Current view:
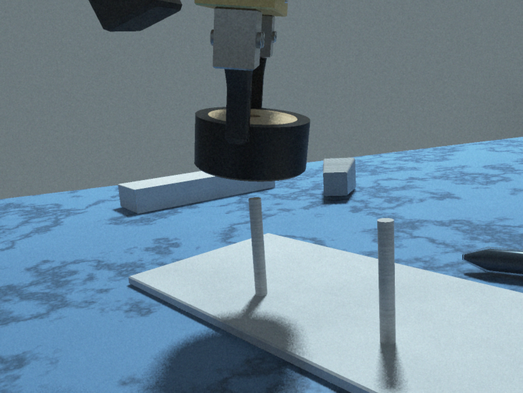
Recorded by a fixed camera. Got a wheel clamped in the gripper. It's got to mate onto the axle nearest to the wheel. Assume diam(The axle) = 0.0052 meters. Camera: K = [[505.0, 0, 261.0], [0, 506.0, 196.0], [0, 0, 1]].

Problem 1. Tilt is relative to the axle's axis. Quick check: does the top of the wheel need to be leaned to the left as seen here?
Yes.

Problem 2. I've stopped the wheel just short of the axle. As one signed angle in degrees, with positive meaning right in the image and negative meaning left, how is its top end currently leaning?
7°

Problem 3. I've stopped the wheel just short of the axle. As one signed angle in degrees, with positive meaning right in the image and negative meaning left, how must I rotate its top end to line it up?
-7°

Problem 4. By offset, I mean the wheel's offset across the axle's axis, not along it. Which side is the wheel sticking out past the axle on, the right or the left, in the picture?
left

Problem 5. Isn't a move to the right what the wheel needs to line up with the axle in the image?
Yes

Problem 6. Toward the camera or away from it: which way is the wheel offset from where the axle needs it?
Toward

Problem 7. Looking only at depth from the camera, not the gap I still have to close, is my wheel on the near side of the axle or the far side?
It's on the near side.

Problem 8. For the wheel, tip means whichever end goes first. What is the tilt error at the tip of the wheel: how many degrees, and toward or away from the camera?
7° away from the camera

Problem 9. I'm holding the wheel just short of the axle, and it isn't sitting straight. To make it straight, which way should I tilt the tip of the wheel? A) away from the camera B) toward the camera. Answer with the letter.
B

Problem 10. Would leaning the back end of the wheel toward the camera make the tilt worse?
Yes
